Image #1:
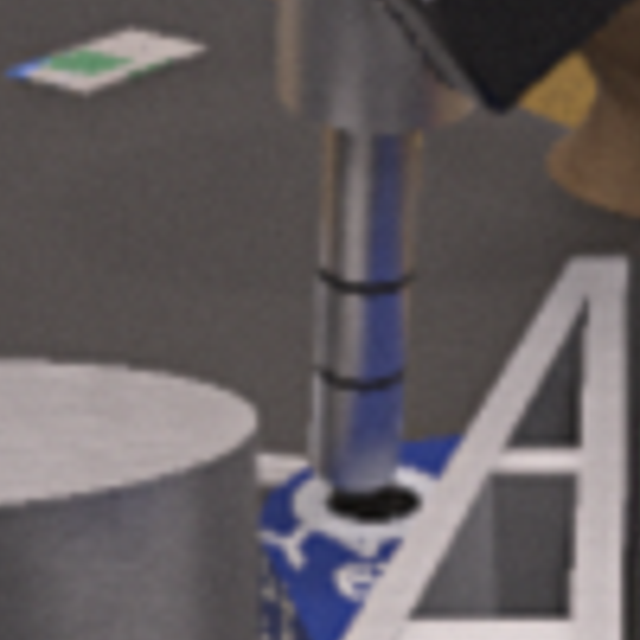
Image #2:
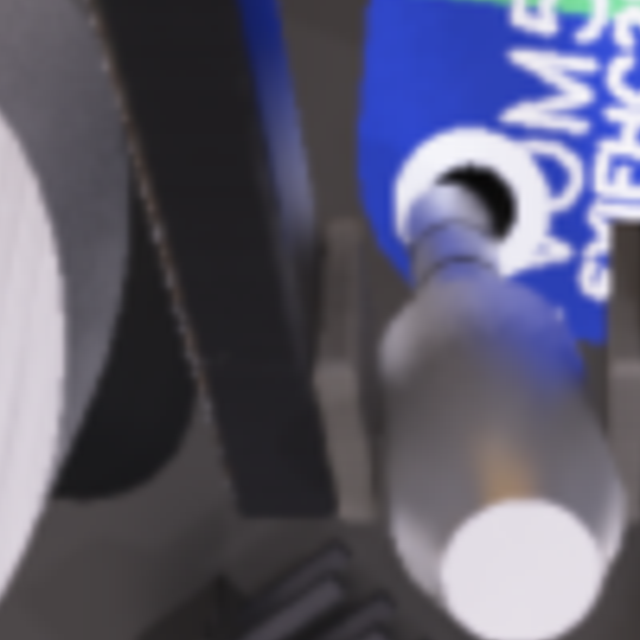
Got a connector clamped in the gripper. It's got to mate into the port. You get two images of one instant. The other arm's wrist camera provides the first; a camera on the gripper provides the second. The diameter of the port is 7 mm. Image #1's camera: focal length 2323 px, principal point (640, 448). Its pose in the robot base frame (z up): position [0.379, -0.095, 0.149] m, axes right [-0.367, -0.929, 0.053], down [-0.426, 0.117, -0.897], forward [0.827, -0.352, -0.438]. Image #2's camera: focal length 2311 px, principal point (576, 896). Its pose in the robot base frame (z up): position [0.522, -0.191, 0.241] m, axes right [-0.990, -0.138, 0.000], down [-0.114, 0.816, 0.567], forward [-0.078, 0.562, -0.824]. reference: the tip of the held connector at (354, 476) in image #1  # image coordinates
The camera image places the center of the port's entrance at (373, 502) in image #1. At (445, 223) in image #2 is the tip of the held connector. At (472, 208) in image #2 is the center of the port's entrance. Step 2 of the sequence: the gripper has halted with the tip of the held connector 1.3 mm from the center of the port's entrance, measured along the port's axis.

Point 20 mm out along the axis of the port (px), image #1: (374, 241)
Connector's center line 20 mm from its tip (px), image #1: (367, 228)
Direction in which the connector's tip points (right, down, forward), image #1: [-0.11, 0.84, 0.52]
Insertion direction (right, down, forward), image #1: [-0.05, 0.90, 0.44]
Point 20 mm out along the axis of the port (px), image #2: (461, 304)
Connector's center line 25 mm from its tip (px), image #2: (472, 347)
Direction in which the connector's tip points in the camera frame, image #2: [-0.12, -0.56, 0.82]
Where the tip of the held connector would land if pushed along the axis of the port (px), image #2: (446, 217)
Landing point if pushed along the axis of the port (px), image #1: (354, 492)
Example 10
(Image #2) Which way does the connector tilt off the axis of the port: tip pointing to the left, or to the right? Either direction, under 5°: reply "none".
Left
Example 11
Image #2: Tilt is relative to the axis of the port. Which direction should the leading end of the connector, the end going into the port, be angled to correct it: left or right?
right
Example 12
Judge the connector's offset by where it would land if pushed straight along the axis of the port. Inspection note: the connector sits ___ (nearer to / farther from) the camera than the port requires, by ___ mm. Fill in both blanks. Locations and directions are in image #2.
Farther from, 1.0 mm
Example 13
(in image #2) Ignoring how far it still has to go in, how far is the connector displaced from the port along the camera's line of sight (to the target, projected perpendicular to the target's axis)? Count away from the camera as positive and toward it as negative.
+1.0 mm
